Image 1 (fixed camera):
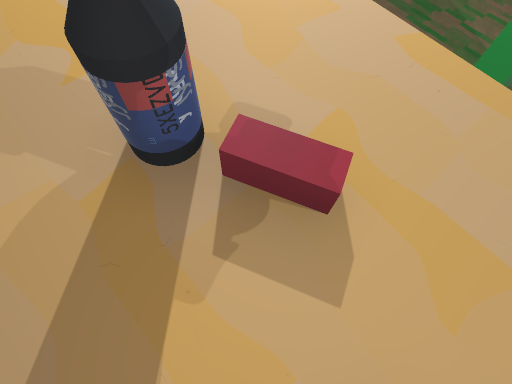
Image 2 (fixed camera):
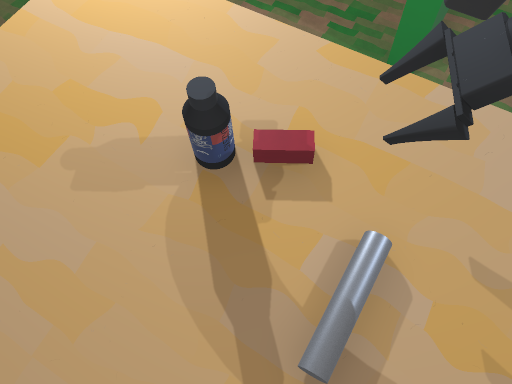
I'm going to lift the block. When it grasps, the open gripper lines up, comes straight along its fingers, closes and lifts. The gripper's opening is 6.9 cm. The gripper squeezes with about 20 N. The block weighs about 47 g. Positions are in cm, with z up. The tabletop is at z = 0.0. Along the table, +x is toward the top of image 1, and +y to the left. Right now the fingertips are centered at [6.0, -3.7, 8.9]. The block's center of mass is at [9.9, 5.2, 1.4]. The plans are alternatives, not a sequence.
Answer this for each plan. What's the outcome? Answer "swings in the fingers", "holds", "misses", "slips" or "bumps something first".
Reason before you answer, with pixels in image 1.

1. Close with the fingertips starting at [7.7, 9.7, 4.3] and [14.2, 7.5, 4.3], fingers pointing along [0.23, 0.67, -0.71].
Open fingertips: [194, 171] and [245, 70]
Their height above the table: 4.3 cm
Way in: clear.
Between the pads: nothing. They close 1.4 cm to the side of it.
Answer: misses

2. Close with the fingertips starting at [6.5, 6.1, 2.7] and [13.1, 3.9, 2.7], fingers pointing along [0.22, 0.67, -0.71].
Open fingertips: [271, 208] and [305, 107]
Their height above the table: 2.7 cm
Way in: clear.
The fingers overlap it by 0.8 cm from their tips.
Width at the pads: 2.7 cm
Once gripped, the pads press on it about 5° from head-on.
Weight: about 47 g
Center of mass: [283, 164]
The pads can hold that.
Answer: holds

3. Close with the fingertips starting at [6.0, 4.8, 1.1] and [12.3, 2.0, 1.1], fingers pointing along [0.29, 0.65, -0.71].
Open fingertips: [292, 229] and [331, 134]
Their height above the table: 1.1 cm
Way in: clear.
The fingers overlap it by 2.3 cm from their tips.
Width at the pads: 2.7 cm
Once gripped, the pads press on it head-on.
Weight: about 47 g
Center of mass: [283, 164]
The pads can hold that.
Answer: holds

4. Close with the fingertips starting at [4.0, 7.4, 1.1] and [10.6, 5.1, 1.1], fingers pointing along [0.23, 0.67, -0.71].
Open fingertips: [245, 266] and [284, 157]
Their height above the table: 1.1 cm
Way in: a finger hits the block at [332, 153].
Answer: bumps something first

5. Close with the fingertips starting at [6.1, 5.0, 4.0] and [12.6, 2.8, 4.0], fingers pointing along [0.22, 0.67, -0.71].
Open fingertips: [298, 207] and [330, 97]
Their height above the table: 4.0 cm
Way in: clear.
Between the pads: nothing. They close 1.0 cm short of it.
Answer: misses

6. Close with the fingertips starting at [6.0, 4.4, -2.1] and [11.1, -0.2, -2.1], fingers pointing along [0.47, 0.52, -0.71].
Open fingertips: [292, 245] and [354, 175]
Their height above the table: -2.1 cm
Way in: a finger hits the table at [339, 272].
Answer: bumps something first
